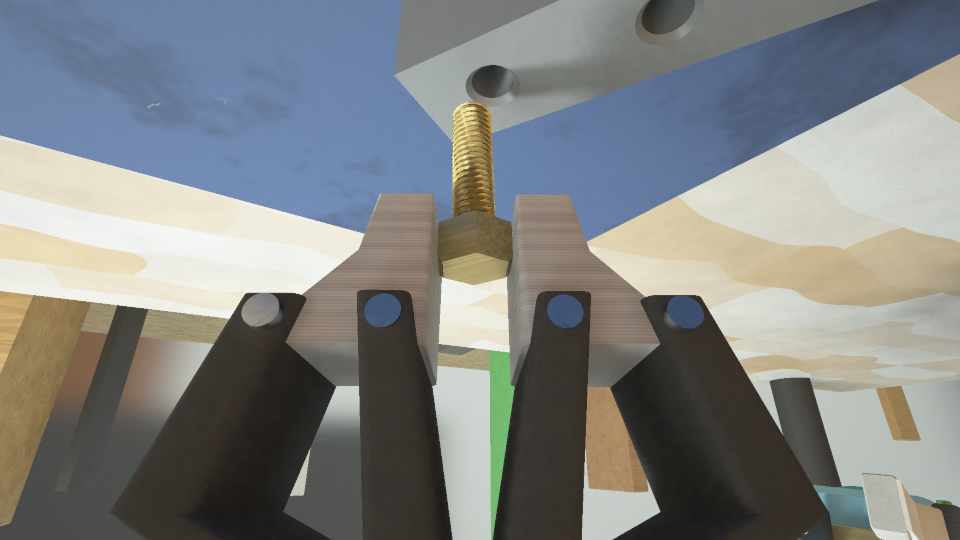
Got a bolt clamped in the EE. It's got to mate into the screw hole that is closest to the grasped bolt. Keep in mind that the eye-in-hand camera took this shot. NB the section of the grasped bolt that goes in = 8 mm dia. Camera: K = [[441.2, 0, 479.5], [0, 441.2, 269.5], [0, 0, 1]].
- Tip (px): (471,115)
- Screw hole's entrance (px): (492,86)
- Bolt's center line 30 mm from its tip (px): (474,242)
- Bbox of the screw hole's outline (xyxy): [471, 69, 513, 102]
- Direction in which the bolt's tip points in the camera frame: [-0.02, -0.90, 0.44]
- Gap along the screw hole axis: 8 mm
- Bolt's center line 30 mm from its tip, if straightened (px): (470,246)
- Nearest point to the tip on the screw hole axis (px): (493,115)
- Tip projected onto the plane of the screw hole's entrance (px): (472,86)
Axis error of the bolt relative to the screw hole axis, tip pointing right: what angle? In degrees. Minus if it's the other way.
-1
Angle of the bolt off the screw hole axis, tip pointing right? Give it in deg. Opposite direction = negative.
-1
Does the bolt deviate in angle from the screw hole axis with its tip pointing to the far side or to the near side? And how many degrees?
Far side, 3°
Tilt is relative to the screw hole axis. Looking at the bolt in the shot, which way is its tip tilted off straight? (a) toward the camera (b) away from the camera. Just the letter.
b
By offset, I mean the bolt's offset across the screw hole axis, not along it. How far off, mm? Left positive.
4 mm
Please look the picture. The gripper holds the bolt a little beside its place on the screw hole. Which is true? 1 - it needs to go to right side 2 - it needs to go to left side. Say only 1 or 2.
1
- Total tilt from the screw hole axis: 3°
